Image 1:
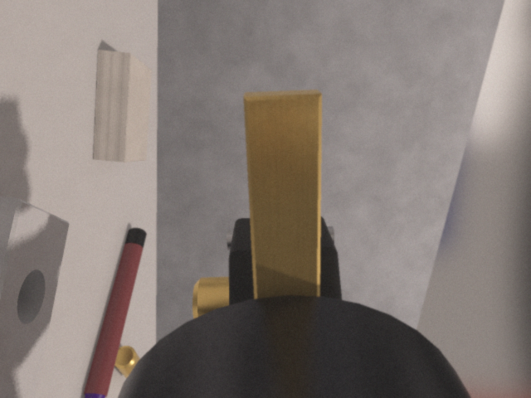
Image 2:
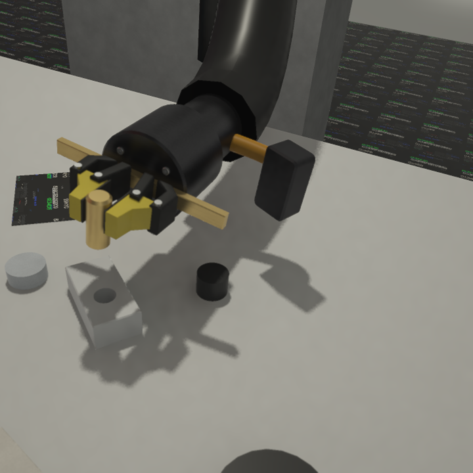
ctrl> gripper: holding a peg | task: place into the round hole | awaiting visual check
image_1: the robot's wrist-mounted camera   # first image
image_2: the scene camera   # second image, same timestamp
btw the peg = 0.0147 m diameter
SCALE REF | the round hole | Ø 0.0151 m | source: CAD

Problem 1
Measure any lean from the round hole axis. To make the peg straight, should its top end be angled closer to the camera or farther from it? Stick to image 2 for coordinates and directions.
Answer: It should be angled farther from the camera.

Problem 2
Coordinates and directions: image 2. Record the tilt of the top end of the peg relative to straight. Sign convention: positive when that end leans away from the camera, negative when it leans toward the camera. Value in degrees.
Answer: -5°

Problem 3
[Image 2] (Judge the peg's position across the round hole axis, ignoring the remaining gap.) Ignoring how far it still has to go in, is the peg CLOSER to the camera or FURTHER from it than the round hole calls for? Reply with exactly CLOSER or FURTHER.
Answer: CLOSER

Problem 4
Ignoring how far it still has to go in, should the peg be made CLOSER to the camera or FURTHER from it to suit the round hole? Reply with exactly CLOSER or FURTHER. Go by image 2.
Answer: FURTHER

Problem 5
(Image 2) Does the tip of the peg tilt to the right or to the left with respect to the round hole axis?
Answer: left

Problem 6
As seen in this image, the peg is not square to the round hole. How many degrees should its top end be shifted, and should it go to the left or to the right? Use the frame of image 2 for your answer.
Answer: 6 degrees, to the left

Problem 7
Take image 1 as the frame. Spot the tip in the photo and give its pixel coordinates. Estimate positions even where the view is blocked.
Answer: [196, 303]

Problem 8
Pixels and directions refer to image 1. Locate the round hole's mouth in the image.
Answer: [32, 296]

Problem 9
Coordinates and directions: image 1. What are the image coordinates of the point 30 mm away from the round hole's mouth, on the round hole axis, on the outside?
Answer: [139, 304]

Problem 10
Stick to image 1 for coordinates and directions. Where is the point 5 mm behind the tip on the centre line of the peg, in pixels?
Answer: [213, 302]

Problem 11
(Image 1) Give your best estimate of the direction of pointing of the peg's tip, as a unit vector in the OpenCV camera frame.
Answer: [-1.00, 0.04, 0.00]

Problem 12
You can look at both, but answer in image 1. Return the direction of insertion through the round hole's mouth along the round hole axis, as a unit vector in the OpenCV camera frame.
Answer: [-1.00, -0.09, -0.04]

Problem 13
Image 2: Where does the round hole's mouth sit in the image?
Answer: [104, 295]

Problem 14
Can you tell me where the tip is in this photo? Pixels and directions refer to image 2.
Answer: [98, 243]

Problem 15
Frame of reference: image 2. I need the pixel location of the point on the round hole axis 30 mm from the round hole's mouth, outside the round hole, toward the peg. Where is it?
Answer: [101, 261]

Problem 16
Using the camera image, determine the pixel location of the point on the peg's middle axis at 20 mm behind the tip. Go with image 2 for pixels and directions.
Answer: [98, 218]

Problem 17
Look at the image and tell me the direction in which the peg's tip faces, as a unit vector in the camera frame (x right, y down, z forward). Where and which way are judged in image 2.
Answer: [-0.20, 0.74, 0.64]

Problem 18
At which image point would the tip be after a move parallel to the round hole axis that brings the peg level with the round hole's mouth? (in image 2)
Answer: [104, 297]

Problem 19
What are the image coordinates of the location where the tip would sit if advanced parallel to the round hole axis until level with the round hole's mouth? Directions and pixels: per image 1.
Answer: [35, 290]

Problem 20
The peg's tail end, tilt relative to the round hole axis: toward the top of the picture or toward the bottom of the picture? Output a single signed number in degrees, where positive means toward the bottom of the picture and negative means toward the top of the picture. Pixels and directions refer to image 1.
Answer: -6

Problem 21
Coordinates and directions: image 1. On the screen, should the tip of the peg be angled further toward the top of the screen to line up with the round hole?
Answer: Yes

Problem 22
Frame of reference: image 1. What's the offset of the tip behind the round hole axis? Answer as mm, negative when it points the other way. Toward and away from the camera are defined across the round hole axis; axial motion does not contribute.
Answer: 1.1

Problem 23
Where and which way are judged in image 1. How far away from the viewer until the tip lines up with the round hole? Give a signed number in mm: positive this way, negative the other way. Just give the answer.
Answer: -1.1

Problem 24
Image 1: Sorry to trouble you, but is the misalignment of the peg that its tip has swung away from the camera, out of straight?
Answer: Yes
